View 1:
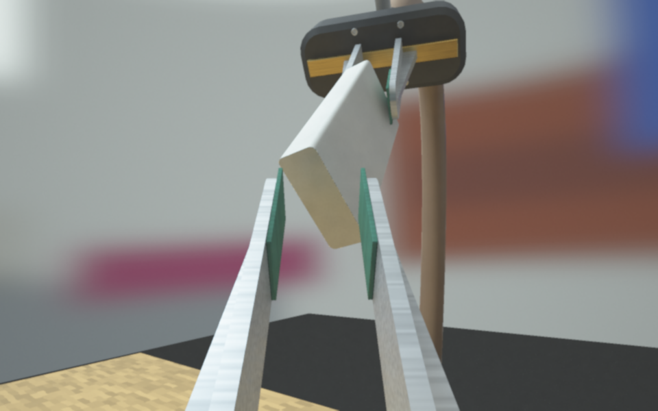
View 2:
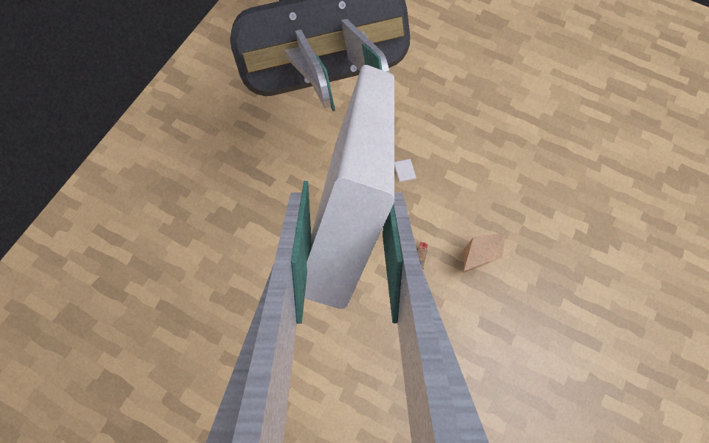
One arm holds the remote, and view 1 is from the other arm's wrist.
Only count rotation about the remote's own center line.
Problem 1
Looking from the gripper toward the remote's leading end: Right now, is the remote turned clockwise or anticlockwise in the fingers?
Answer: clockwise
